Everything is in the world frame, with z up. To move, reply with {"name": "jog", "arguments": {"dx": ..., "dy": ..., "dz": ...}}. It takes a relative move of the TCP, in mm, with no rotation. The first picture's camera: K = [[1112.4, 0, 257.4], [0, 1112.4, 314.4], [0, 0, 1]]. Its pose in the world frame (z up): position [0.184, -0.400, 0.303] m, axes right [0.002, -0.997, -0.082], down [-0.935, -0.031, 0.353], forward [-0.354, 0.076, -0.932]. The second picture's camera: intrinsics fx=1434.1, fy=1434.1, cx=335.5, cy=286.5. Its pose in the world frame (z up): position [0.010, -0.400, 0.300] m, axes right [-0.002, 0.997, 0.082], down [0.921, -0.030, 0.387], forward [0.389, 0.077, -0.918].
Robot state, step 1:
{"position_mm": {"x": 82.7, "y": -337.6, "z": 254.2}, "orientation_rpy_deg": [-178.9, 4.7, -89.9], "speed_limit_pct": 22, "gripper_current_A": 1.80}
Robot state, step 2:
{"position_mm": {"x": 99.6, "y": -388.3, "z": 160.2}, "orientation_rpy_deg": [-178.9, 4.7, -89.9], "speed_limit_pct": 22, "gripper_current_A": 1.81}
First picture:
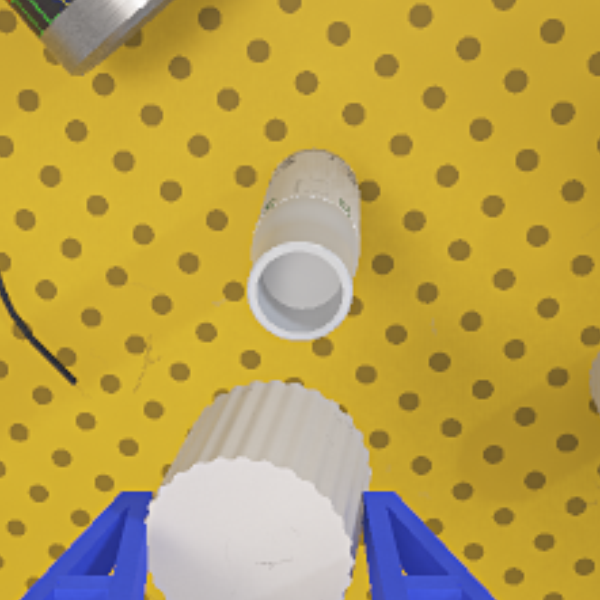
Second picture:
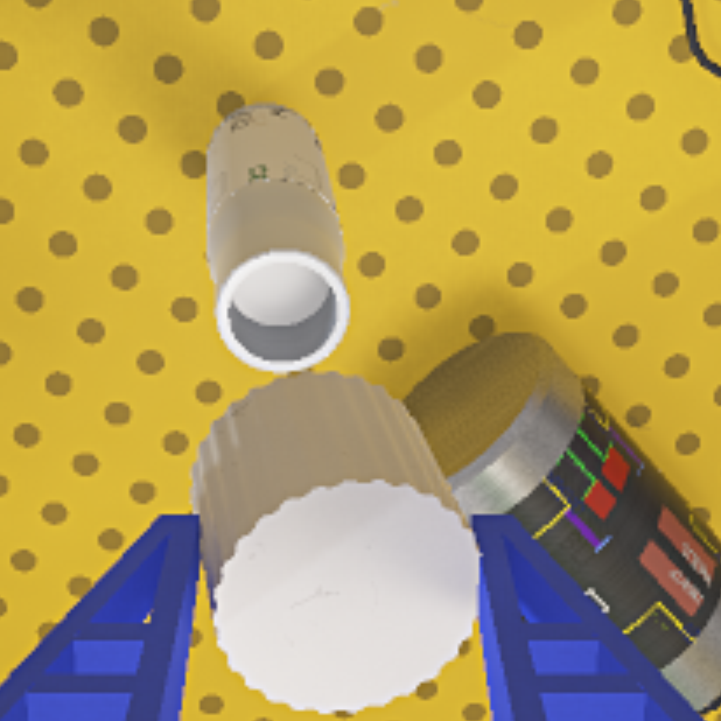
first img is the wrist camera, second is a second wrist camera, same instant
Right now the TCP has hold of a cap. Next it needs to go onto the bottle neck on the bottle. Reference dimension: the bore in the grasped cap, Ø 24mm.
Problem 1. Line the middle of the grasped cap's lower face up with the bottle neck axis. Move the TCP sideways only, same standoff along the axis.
{"name": "jog", "arguments": {"dx": 6.2, "dy": -0.3, "dz": 0.0}}
